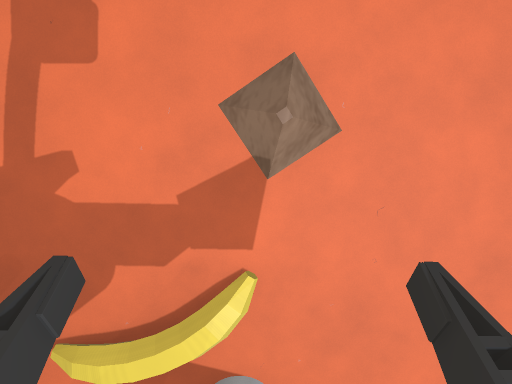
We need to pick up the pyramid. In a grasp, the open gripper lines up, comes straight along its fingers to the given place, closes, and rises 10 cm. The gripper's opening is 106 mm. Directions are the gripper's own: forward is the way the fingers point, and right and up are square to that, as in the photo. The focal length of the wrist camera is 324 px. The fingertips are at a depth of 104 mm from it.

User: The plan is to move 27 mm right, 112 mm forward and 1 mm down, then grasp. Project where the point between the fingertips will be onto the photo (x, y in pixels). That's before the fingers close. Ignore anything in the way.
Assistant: (296, 115)

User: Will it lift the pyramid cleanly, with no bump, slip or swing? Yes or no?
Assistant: No
